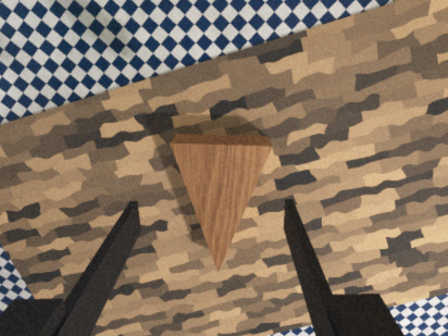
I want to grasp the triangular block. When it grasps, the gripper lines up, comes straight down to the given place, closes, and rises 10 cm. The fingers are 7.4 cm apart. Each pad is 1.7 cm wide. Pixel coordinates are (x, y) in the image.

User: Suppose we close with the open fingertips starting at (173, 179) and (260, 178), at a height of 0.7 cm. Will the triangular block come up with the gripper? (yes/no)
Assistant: yes
